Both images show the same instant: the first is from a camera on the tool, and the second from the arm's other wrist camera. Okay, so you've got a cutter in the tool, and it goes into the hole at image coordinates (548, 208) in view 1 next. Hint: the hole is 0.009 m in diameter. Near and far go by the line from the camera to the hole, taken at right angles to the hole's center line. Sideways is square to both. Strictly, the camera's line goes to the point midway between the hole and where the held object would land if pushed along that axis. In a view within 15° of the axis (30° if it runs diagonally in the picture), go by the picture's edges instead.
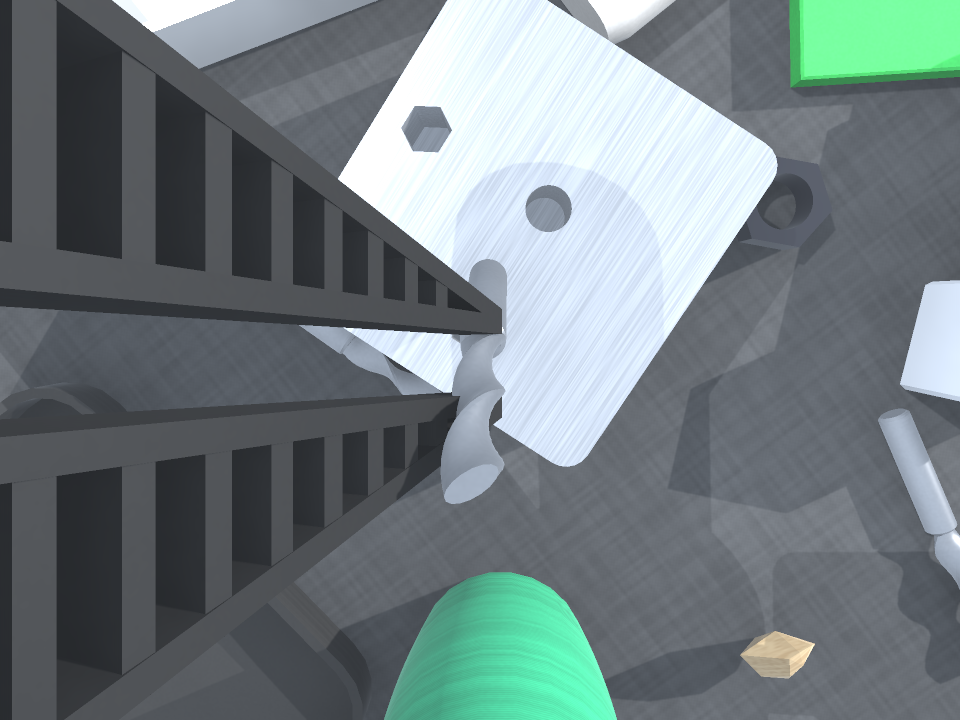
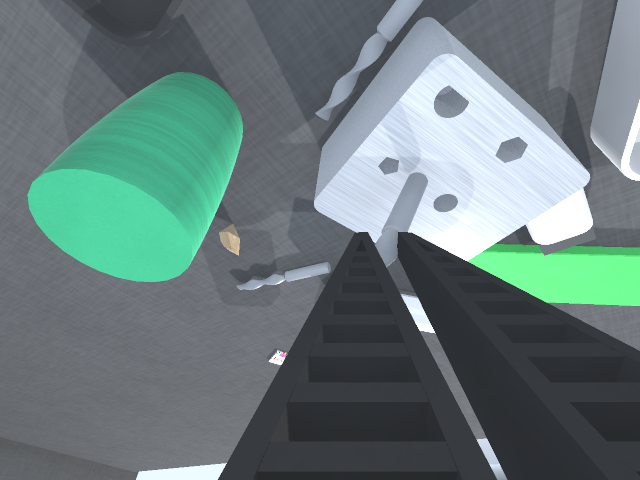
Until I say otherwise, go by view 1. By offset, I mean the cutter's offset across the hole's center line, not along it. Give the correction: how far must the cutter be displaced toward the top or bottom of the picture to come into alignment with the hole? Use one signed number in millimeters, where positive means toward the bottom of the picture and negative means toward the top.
-13.0 mm
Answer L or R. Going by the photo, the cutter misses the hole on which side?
L
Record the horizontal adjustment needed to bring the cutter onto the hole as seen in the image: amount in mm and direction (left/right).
11.6 mm right
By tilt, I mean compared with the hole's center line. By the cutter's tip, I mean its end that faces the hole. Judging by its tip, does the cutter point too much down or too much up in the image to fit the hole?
up
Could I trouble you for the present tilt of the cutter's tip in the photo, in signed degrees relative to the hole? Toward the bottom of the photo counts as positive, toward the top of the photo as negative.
-20°
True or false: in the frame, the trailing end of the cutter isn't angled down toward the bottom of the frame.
False
